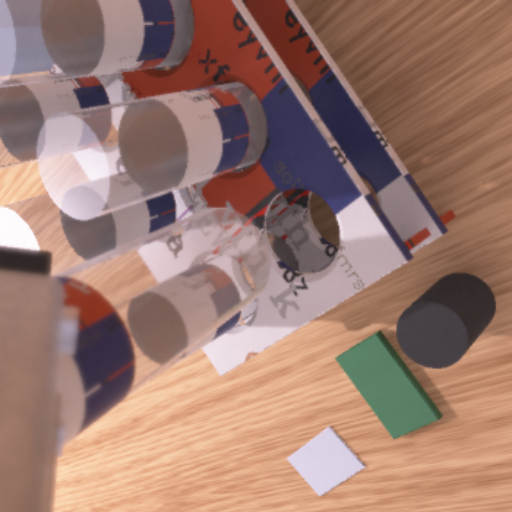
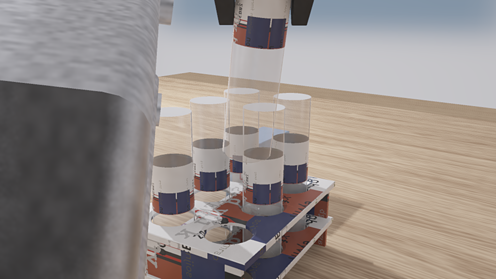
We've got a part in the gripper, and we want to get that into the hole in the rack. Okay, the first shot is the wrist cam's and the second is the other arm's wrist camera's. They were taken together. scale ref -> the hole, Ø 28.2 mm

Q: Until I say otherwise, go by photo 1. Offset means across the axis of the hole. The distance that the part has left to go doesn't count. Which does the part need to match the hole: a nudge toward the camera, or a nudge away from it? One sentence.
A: It needs a nudge away from the camera.
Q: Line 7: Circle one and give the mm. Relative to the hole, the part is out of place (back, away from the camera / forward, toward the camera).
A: Forward, toward the camera, 10.1 mm
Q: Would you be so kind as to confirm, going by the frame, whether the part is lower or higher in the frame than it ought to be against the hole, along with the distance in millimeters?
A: Higher, 3.4 mm
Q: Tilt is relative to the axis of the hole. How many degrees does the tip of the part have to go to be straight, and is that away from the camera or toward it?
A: 9.1°, toward the camera
